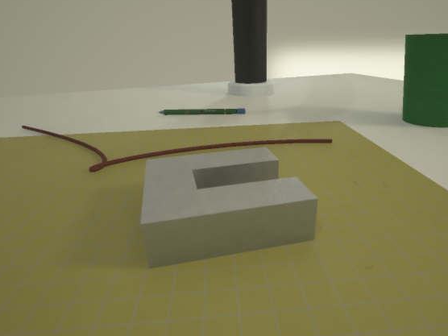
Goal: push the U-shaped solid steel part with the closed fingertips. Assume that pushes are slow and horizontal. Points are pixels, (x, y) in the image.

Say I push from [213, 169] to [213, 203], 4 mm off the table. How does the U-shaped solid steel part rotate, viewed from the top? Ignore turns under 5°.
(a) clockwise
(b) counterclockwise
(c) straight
c
